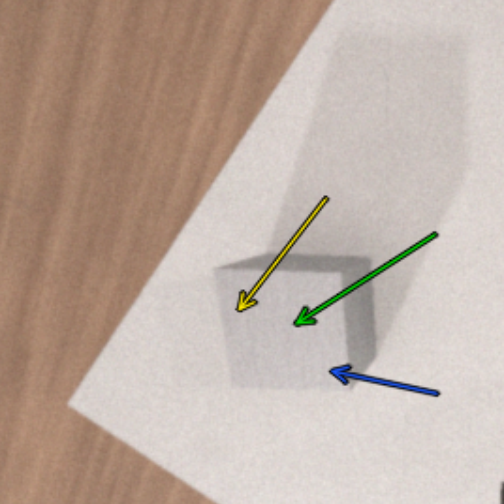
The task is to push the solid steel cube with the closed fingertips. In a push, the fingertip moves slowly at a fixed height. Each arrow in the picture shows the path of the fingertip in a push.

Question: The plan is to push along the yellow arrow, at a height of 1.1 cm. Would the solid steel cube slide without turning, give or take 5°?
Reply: No
